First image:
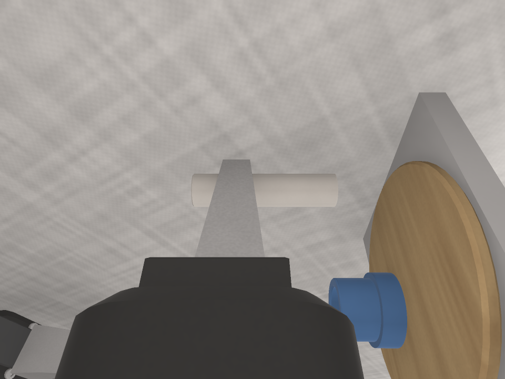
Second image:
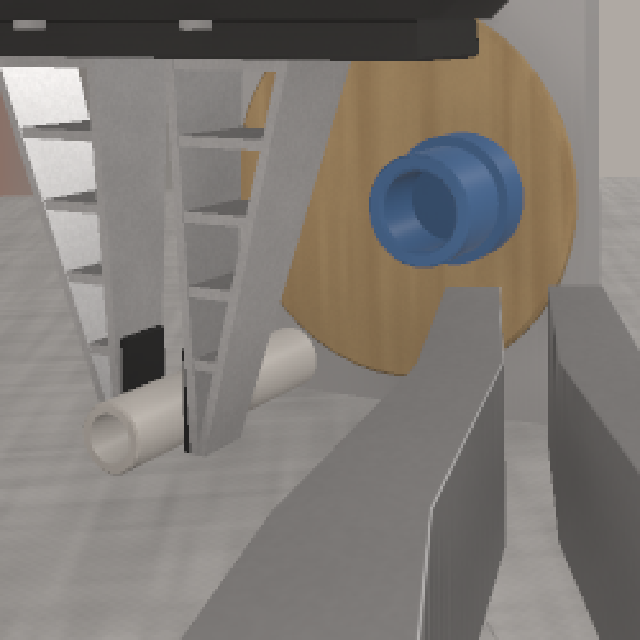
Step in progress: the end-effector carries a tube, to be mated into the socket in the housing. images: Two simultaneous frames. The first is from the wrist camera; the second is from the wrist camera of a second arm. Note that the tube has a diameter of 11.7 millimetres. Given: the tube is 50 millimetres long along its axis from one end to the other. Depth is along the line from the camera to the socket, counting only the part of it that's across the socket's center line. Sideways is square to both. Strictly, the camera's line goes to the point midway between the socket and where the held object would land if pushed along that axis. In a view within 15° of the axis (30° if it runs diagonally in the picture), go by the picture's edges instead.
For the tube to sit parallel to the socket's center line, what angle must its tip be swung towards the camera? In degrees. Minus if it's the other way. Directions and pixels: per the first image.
1
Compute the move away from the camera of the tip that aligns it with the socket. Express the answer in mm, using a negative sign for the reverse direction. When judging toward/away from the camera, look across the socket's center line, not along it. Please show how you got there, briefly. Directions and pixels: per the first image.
The first image: tip at (334, 190), socket at (334, 308)
The second image: tip at (291, 356), socket at (417, 211)
Let g be the gap along the axis, d the offset away from the first image's camera, and s the offset downward in the first image
s ≈ -41.3 mm
In the first image it looks -2.4 mm out along the axis: 0.98 g + 0.2 d + 0.03 s = -2.4
In the second image it looks 18.6 mm across the axis (down is positive): 0.81 d - 0.59 s = 18.6
Solving: g = 0.3 mm, d = -7.1 mm
Answer: 7.1
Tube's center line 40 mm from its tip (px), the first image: (220, 190)
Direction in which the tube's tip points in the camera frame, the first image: [1.00, 0.00, 0.00]
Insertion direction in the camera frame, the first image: [1.00, 0.00, -0.02]
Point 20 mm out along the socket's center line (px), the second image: (361, 231)
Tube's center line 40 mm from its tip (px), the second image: (151, 420)
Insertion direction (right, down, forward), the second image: [0.42, -0.08, 0.90]
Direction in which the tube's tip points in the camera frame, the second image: [0.43, -0.07, 0.90]
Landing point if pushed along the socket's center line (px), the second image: (292, 356)
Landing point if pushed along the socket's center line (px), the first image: (334, 190)
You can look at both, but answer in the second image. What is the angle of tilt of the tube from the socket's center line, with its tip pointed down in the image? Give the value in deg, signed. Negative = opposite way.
1
